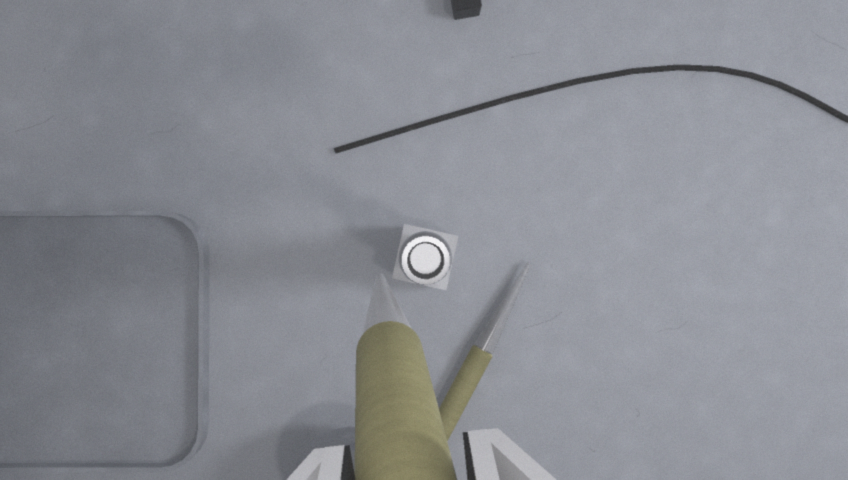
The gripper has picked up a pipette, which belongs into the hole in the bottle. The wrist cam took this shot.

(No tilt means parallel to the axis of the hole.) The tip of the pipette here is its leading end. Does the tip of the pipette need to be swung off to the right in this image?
Yes.
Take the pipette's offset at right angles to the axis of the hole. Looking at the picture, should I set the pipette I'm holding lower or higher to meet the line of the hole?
higher
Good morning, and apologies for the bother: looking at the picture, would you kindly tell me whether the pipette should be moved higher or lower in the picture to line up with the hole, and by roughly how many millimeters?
Higher, by 4.2 mm
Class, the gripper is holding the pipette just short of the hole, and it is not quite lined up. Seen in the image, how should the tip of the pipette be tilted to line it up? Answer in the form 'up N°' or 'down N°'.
down 13°
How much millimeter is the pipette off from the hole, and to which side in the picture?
12.3 mm to the left
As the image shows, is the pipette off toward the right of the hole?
No
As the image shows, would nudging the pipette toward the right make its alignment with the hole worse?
No
